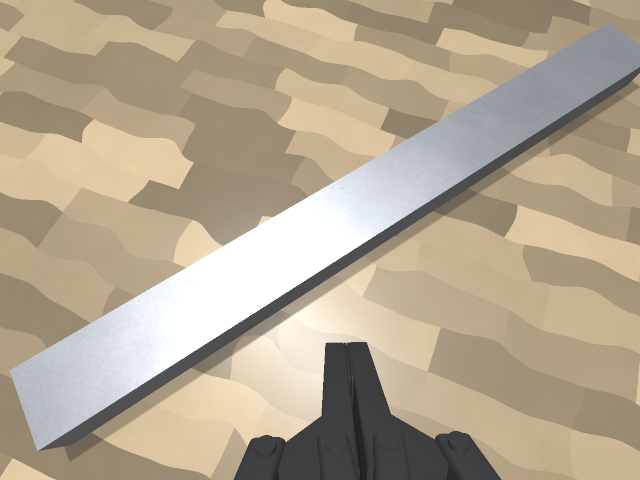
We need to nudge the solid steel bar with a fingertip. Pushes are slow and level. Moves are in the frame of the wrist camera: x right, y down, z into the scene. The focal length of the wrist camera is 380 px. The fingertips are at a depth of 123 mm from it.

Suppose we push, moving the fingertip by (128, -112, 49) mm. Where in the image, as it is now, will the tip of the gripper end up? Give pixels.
(622, 82)

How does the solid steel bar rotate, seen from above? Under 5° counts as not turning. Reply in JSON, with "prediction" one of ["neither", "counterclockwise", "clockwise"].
{"prediction": "neither"}

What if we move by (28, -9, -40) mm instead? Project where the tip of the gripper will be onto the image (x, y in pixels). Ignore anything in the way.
(484, 383)
